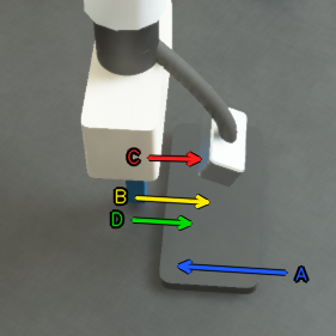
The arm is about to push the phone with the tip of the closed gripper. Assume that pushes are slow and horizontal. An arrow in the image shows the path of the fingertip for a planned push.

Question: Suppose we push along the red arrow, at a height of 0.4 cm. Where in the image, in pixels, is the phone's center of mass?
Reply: (213, 203)

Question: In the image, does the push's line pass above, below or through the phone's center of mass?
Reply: Above it

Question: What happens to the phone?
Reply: It slides, and turns clockwise by about 15° (seen from above).
